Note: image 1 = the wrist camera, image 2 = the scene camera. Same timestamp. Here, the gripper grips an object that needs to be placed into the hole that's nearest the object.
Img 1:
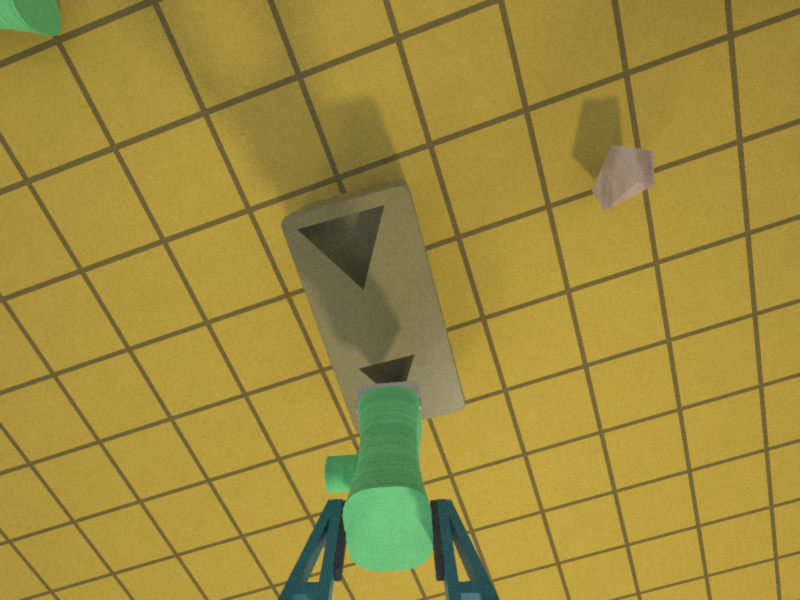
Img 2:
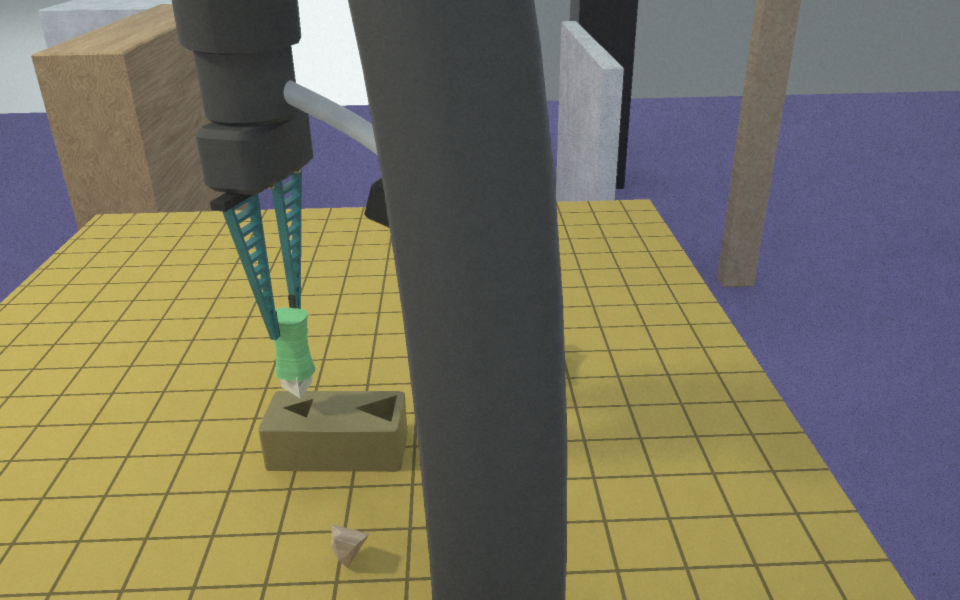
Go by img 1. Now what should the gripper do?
Twist the object 11 deg counterclockwise, as seen from its back end. Then push it straight in.
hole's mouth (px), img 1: (390, 375)
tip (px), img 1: (390, 396)
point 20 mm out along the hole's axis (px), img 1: (390, 400)
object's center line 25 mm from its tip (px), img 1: (390, 435)
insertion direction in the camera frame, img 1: [-0.02, -0.31, 0.95]
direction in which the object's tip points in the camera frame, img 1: [-0.02, -0.32, 0.95]
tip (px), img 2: (298, 389)
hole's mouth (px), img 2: (301, 407)
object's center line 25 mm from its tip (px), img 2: (294, 361)
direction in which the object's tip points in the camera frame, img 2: [0.02, 0.89, 0.46]
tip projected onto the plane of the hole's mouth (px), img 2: (301, 407)
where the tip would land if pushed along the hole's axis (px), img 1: (390, 375)
